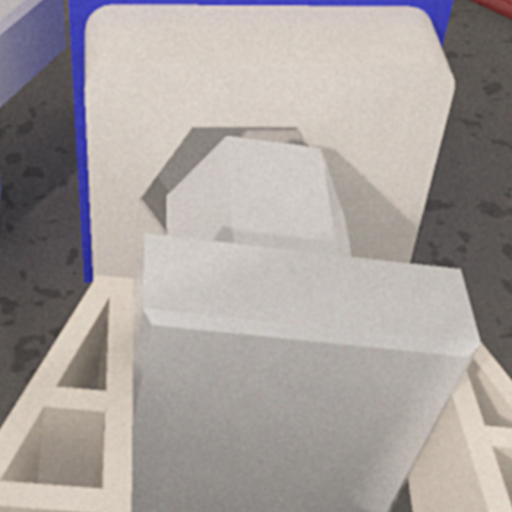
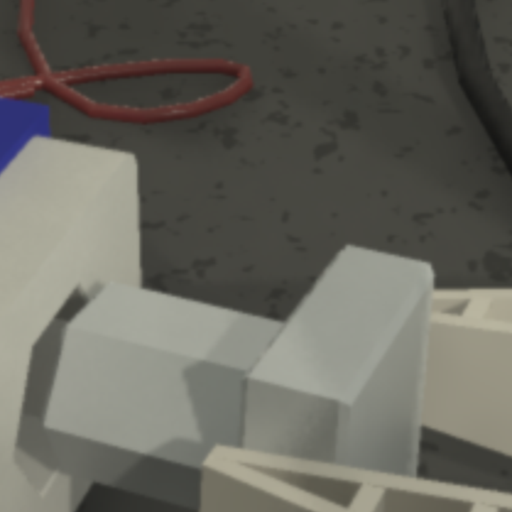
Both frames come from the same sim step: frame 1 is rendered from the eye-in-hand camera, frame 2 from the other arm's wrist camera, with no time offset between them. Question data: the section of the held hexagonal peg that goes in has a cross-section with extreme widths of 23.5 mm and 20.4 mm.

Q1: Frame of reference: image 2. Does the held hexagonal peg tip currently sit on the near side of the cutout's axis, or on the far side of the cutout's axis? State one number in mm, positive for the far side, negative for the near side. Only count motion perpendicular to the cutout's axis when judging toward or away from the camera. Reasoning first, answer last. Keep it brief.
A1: Image 2: leading end at (81, 374), cutout at (60, 390)
Image 1: leading end at (256, 201), cutout at (238, 199)
Let g be the gap along the axis, d the offset away from image 2's camera, and s the offset downward in image 2
s ≈ -2.3 mm
In image 2 it looks 2.1 mm out along the axis: 0.94 g + 0.35 d = 2.1
In image 1 it looks 2.2 mm across the axis (right is positive): 0.61 d - 0.79 s = 2.2
Solving: g = 2.0 mm, d = 0.6 mm
=> +0.6
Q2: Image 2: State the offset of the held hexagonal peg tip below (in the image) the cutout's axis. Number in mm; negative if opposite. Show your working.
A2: Leading end at (81, 374), cutout at (60, 390)
Gap along the axis ≈ 1.9 mm
Pushed straight in, it lands at (67, 371)
Its miss has a component of 19.4 px toward the top of the picture
Scale that way ≈ 8.44 px/mm
Offset = 19.4 / 8.44 = 2.3 mm
=> -2.3
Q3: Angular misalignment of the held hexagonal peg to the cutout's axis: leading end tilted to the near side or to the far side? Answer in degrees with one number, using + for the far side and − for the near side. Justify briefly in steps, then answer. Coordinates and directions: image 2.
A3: Leading end at (81, 374)
30 mm back along its center line: (312, 434)
If it were straight, that would be at (315, 427)
The difference has a component of 1.9 px to the near side
At about 1.91 px/mm, that's 1.9 / 1.91 = 1.0 mm
Its rear end leans asin(1.0 / 30) = 2° that way, so its leading end points to the far side
=> +2
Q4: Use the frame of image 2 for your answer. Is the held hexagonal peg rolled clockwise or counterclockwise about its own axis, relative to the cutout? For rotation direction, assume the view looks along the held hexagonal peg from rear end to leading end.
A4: clockwise
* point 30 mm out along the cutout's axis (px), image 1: (263, 370)
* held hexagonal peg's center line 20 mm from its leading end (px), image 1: (266, 311)
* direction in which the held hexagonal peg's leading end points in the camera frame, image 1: [-0.03, -0.75, 0.67]
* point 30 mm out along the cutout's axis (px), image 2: (294, 443)
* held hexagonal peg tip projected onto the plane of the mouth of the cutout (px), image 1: (254, 192)
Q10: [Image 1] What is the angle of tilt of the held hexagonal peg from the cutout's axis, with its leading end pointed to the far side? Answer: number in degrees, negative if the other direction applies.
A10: 0
